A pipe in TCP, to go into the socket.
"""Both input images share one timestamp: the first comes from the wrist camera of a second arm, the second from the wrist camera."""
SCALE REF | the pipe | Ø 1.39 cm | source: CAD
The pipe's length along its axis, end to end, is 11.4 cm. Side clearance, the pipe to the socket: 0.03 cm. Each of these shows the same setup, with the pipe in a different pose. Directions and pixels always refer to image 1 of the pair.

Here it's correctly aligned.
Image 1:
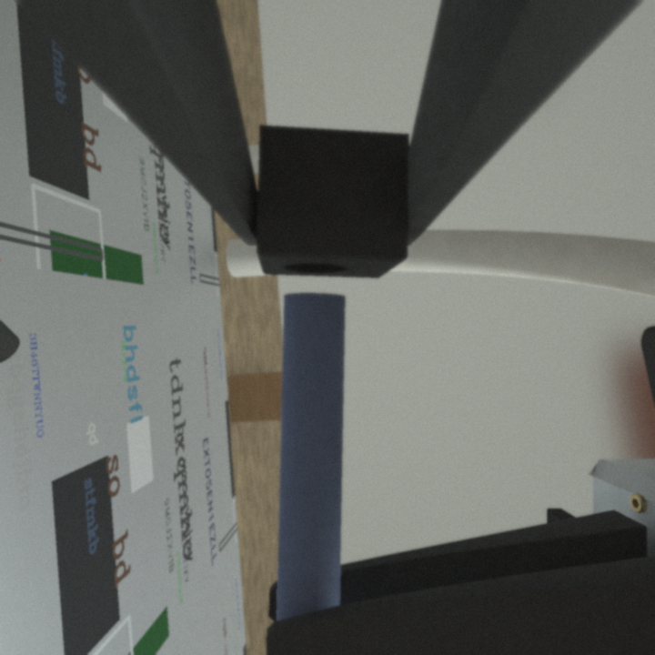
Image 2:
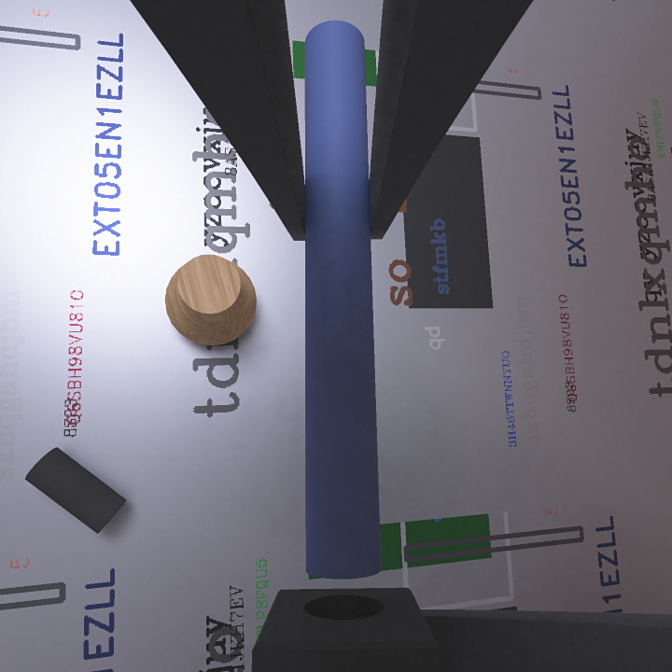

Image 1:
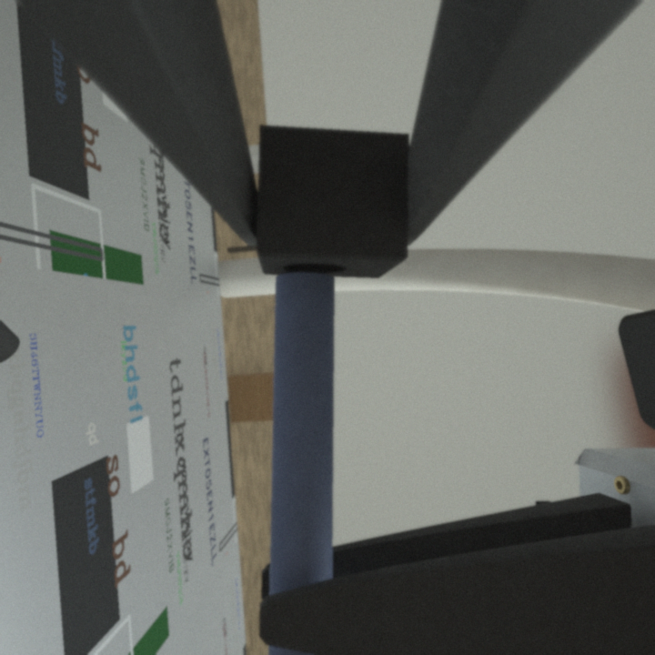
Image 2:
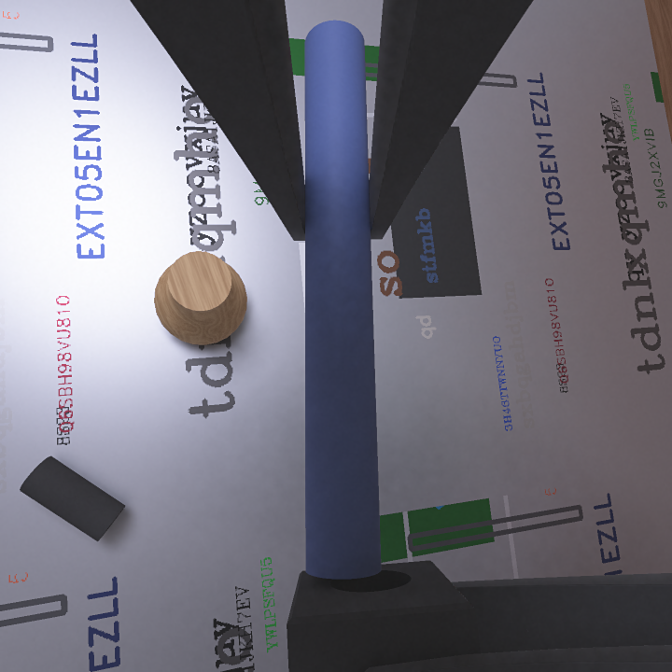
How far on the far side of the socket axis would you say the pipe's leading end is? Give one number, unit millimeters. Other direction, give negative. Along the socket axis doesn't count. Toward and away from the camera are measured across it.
4.6
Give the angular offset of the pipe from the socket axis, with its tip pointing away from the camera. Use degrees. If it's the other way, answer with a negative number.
3
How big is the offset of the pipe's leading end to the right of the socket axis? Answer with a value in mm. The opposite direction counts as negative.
-2.3
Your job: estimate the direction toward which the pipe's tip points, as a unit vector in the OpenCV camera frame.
[0.01, -1.00, 0.09]
